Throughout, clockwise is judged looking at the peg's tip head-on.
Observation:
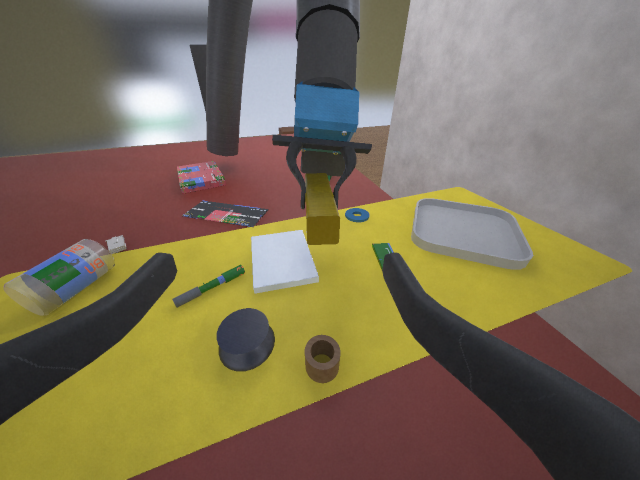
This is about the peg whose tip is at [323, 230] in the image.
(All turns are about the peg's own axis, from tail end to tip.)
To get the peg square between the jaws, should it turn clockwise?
Yes
